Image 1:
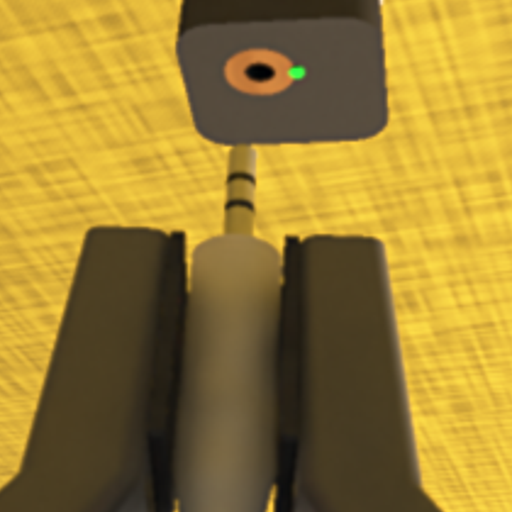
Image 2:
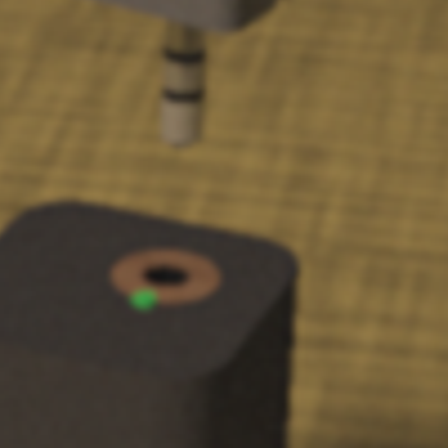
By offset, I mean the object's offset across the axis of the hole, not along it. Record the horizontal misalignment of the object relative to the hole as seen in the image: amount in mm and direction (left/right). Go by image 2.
1 mm right
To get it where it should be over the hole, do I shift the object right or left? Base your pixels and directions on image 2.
left
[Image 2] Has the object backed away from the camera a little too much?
Yes
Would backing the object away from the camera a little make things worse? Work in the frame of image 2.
Yes
